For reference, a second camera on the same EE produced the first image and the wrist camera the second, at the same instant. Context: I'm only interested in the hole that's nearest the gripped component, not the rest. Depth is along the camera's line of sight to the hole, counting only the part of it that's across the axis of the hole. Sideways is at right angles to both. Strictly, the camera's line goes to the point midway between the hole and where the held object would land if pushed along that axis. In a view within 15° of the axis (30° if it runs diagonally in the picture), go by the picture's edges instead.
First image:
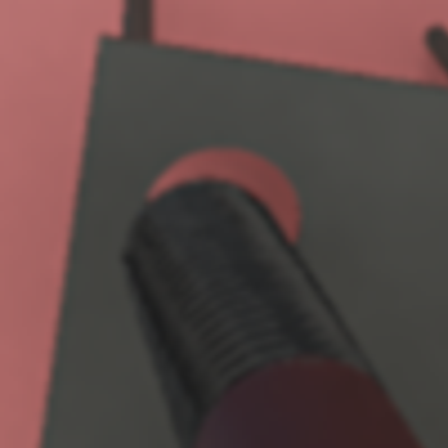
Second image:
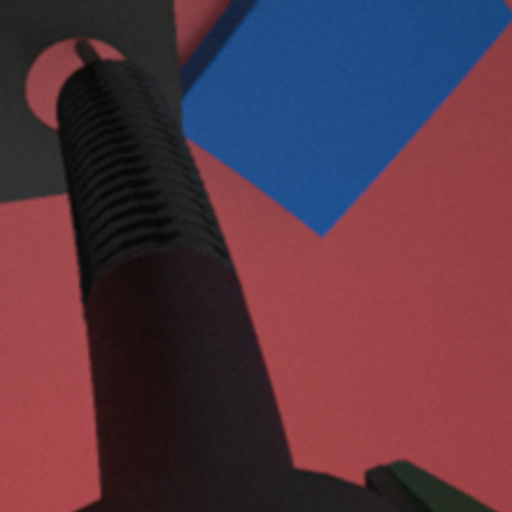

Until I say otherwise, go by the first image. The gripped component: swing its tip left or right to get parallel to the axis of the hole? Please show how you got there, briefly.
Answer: Tip at (202, 251)
50 mm back along its center line: (281, 418)
If it were straight, that would be at (218, 422)
The difference has a component of 63.6 px right
At about 10.72 px/mm, that's 63.6 / 10.72 = 5.9 mm
Its back end leans asin(5.9 / 50) = 7° that way, so its tip points left
So: right
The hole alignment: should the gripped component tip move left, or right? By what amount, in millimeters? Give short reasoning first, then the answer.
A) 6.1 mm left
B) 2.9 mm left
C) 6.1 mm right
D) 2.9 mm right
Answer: Tip at (202, 251), hole at (222, 224)
Gap along the axis ≈ 11.1 mm
Pushed straight in, it lands at (199, 223)
Its miss has a component of 23.0 px left
Scale that way ≈ 7.8 px/mm
Offset = 23.0 / 7.8 = 2.9 mm
So: D
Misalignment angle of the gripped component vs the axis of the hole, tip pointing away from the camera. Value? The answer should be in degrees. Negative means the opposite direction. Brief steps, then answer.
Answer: Tip at (202, 251)
50 mm back along its center line: (281, 418)
If it were straight, that would be at (218, 422)
The difference has a component of 5.7 px farther from the camera
At about 9.79 px/mm, that's 5.7 / 9.79 = 0.6 mm
Its back end leans asin(0.6 / 50) = 1° that way, so its tip points closer to the camera
So: -1
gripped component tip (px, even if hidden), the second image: (111, 108)
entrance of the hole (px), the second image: (81, 89)
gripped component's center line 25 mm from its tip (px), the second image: (131, 176)
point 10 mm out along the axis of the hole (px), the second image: (93, 109)
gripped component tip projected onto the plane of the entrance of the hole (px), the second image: (96, 86)
